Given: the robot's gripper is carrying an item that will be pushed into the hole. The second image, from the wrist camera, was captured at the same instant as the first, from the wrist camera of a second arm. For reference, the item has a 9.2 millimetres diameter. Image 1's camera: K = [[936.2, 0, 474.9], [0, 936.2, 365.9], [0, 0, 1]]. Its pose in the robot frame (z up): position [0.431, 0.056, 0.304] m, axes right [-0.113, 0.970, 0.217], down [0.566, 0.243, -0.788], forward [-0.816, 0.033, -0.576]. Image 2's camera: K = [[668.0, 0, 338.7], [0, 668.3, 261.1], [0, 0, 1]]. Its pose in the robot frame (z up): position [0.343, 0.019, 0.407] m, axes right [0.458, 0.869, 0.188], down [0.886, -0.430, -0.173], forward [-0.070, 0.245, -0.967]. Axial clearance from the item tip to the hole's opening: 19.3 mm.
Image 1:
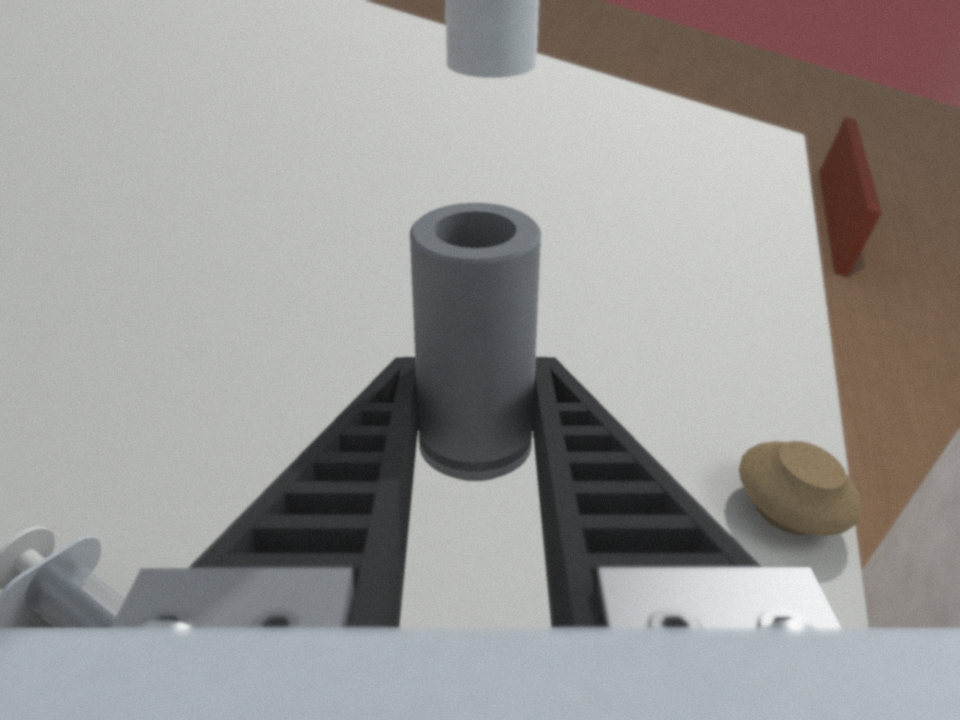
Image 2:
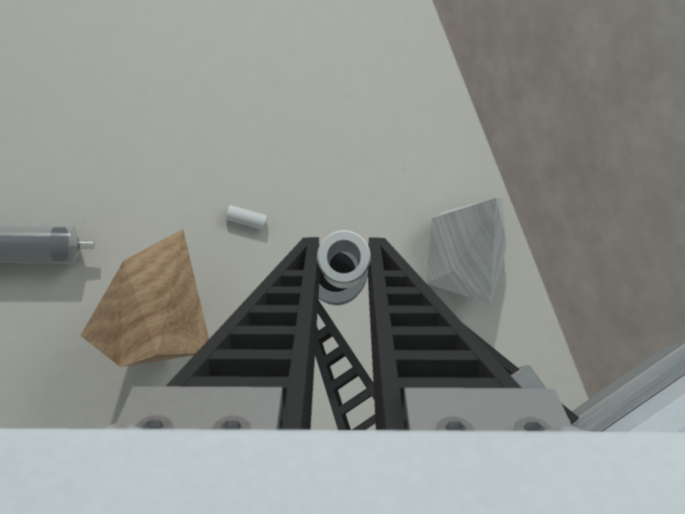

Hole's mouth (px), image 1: [475, 229]
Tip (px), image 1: [491, 63]
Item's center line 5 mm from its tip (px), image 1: [491, 13]
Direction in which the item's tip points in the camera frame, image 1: [0.00, 0.82, 0.57]
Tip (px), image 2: [343, 265]
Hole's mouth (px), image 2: [335, 271]
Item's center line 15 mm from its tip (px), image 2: [343, 260]
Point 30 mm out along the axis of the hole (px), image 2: [333, 262]
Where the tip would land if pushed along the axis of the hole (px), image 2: [343, 271]
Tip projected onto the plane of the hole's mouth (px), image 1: [489, 233]

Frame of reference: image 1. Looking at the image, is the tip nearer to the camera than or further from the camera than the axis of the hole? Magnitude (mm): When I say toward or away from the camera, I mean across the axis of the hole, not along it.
1 mm nearer

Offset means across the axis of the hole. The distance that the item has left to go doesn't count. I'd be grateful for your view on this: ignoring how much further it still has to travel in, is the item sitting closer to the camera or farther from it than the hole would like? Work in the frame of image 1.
closer
